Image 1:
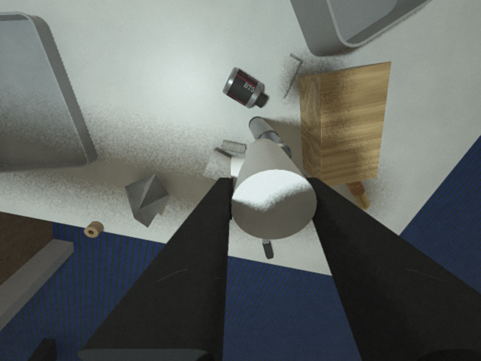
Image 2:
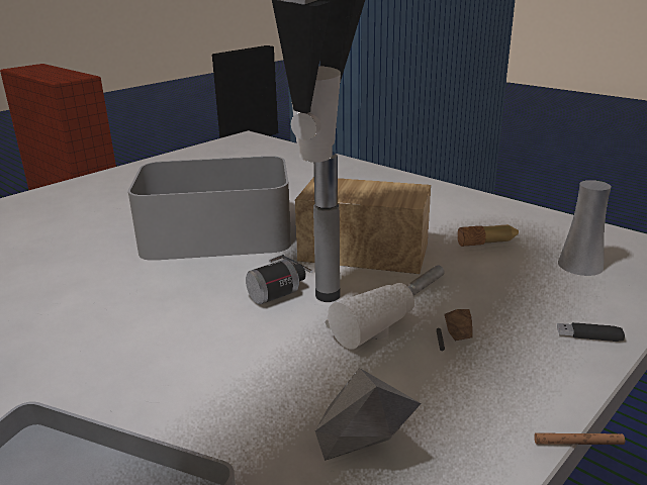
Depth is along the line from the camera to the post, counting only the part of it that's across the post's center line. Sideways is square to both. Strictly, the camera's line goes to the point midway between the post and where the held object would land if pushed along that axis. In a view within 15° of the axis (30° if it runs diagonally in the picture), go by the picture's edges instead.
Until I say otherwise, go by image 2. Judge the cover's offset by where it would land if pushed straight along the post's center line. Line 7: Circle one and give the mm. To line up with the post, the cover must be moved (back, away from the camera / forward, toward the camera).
Back, away from the camera, 12.1 mm

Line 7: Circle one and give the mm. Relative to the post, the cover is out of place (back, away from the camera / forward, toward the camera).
Forward, toward the camera, 12.1 mm

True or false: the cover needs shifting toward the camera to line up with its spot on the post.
False

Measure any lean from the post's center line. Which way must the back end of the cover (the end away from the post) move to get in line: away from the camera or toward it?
Away from the camera

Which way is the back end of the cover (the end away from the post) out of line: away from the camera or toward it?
Toward it

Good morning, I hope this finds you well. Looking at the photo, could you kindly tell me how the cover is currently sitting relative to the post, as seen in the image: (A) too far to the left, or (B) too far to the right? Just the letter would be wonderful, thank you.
A
